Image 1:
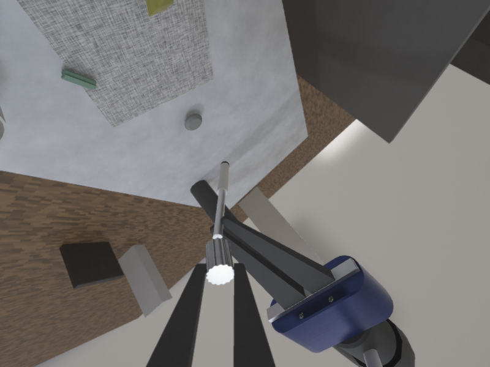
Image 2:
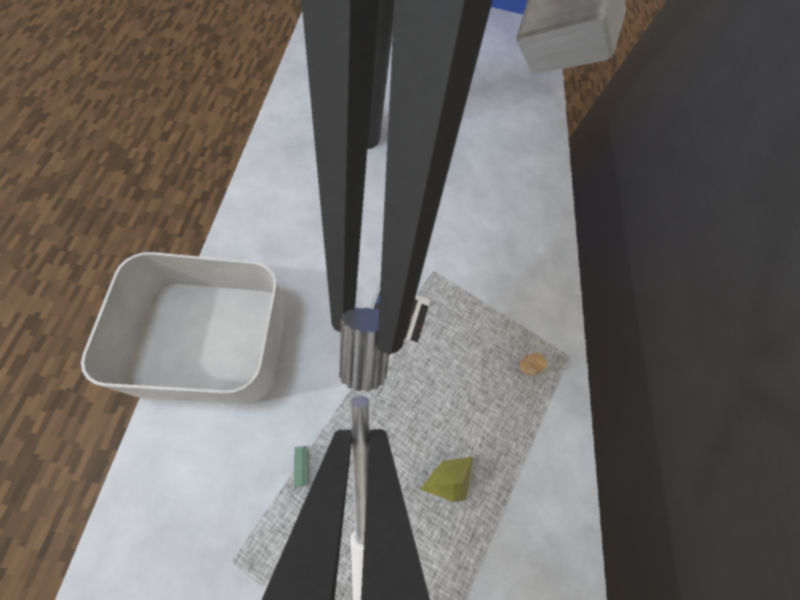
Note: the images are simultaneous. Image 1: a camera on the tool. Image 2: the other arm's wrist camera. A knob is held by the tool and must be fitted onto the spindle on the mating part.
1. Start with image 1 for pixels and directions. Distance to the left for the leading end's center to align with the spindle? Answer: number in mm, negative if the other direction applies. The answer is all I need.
0.7
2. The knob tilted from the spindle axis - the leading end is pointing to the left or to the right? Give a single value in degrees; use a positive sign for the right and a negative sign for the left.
-8
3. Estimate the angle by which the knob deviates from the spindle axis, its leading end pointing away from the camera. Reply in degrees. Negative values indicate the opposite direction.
-1
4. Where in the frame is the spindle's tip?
(217, 237)
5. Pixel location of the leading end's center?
(217, 246)
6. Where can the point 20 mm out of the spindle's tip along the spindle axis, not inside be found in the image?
(215, 258)
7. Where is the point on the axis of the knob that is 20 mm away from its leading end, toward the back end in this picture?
(220, 270)
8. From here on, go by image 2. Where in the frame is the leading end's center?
(362, 375)
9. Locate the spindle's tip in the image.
(359, 401)
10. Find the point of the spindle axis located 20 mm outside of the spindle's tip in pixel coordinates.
(358, 352)
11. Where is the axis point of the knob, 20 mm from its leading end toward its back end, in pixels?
(366, 327)
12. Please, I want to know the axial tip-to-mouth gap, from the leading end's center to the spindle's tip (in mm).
10.5 mm
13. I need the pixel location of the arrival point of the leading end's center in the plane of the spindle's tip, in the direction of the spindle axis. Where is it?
(363, 400)
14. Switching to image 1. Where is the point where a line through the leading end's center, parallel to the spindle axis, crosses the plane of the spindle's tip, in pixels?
(218, 236)
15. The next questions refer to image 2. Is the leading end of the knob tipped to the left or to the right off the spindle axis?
left
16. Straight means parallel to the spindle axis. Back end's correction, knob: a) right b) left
b
